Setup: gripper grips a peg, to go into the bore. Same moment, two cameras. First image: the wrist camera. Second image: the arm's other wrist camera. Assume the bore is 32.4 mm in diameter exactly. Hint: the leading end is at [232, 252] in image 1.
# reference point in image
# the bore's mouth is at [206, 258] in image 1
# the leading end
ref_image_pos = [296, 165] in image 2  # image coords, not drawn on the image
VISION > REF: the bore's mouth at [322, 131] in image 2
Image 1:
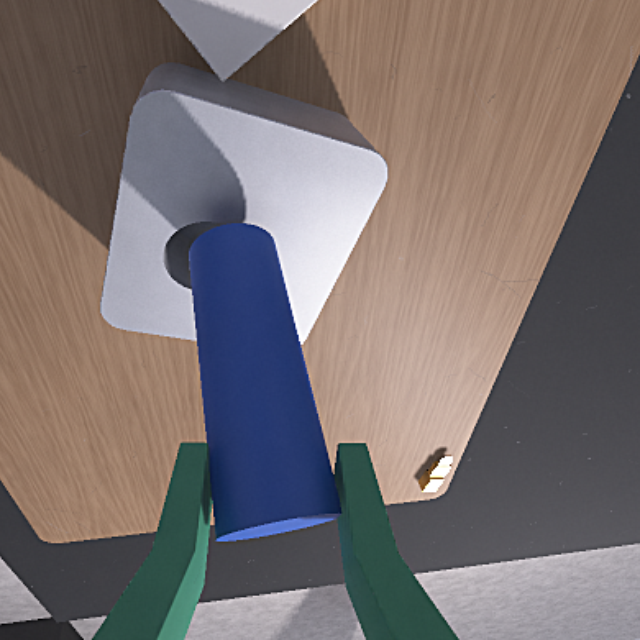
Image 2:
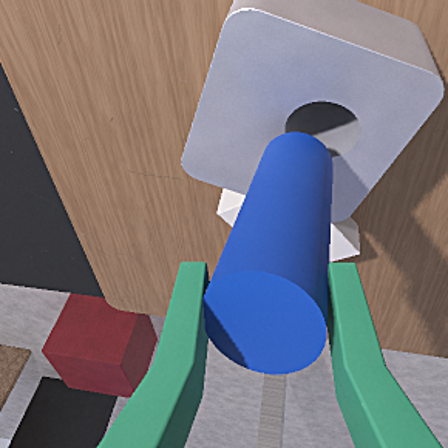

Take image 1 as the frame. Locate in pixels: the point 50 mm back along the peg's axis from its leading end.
[256, 392]
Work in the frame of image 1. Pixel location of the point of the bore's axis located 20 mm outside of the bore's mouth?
[206, 291]
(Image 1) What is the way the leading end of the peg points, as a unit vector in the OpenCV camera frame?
[-0.16, -0.79, 0.59]
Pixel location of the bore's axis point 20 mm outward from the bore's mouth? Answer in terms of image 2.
[322, 164]
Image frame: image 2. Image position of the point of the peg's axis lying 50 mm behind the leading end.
[280, 238]
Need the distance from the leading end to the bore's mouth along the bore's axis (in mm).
11.9 mm
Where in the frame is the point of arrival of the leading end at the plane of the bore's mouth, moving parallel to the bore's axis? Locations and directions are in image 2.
[298, 145]
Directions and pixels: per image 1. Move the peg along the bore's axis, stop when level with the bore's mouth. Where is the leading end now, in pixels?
[230, 234]
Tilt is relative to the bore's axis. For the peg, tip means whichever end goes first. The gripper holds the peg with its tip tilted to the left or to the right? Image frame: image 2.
The tip is tilted to the right.
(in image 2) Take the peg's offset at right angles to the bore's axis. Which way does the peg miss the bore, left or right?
left
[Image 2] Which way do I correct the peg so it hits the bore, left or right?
right
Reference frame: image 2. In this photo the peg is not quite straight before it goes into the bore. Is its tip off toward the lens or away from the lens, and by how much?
Away from the lens, 19°
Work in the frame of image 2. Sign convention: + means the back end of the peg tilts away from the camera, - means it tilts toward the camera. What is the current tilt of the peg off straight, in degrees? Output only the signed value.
-19
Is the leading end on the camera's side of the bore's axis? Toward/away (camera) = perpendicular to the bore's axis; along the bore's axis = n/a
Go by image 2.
No
